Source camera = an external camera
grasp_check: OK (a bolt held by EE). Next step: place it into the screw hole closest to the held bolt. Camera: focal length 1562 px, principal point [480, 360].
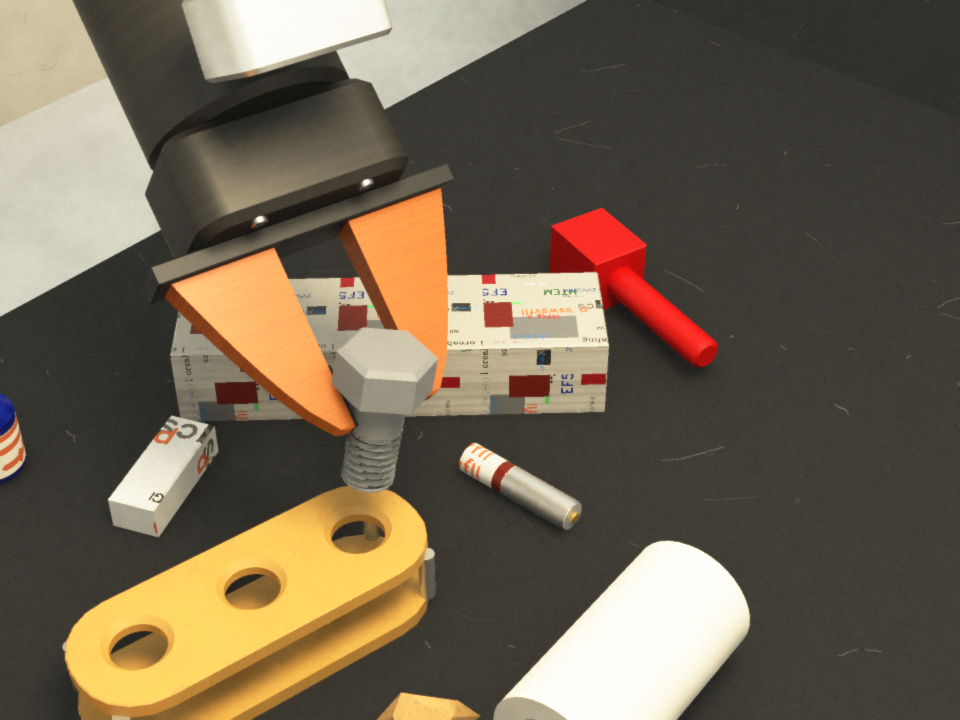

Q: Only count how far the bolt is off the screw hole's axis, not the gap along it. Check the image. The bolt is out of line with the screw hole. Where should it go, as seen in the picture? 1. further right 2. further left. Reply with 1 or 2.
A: 2

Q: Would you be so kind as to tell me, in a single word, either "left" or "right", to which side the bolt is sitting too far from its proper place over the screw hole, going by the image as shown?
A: right

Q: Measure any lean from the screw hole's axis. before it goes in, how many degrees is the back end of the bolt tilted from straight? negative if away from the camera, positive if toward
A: -6°

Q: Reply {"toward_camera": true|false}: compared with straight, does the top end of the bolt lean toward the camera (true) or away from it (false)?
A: {"toward_camera": false}

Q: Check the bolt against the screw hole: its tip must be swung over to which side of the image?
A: Right

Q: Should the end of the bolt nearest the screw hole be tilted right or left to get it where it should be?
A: right

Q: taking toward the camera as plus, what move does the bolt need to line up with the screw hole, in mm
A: +1.9 mm

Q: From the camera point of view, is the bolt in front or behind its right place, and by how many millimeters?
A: Behind, 1.9 mm

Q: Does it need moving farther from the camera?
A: No.
